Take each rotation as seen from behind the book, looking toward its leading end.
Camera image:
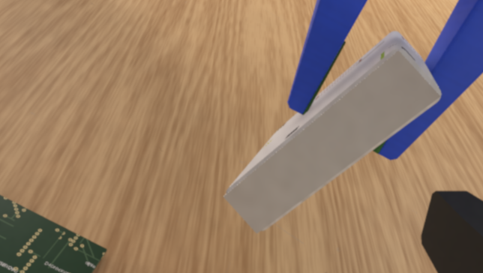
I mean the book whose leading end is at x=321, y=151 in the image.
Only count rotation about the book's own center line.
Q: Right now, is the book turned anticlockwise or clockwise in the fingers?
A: Anticlockwise
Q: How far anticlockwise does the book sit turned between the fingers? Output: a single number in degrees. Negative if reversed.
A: 19
